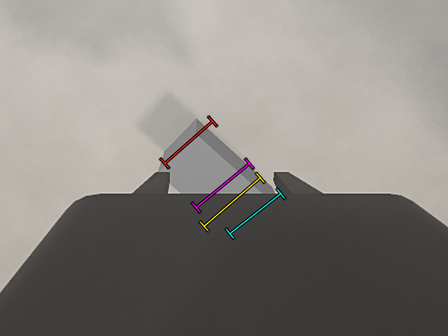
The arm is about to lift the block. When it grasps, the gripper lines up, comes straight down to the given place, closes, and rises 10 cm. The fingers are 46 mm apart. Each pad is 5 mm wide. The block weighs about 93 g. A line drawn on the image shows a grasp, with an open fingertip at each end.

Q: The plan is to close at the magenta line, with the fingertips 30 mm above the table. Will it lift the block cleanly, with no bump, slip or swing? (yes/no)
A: yes
